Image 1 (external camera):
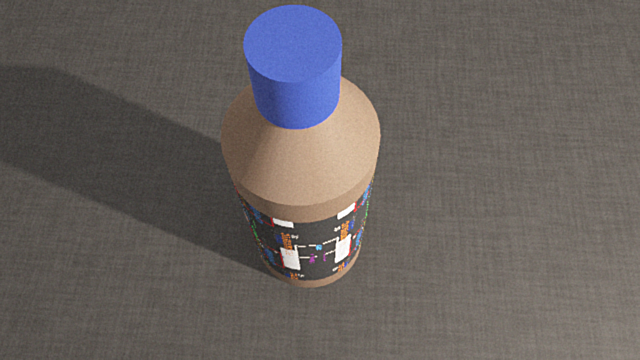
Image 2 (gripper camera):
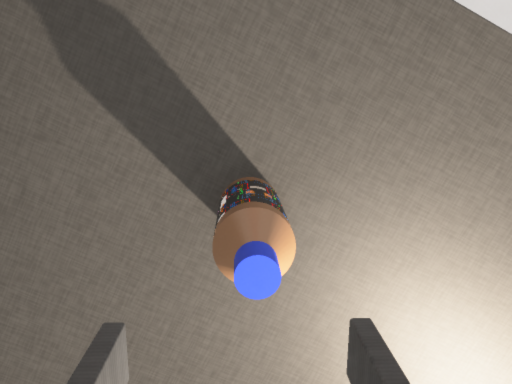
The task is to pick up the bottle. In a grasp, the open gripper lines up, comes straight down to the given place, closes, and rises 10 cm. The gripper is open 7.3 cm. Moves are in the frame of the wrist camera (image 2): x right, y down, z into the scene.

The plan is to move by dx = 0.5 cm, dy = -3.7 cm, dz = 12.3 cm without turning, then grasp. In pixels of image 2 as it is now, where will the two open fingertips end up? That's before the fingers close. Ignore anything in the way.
(196, 216) and (311, 215)

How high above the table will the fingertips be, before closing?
13.9 cm

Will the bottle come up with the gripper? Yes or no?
No
